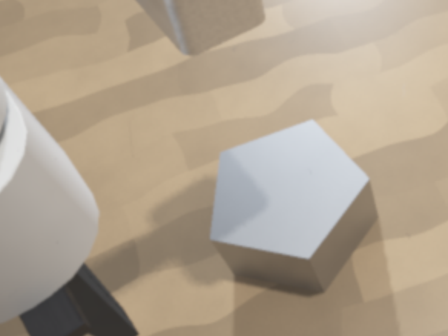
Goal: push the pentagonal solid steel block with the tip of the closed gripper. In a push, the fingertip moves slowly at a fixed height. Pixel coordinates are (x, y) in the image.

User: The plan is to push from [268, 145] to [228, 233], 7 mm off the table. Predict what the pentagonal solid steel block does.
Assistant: It slides, and turns counterclockwise by about 45° (seen from above).
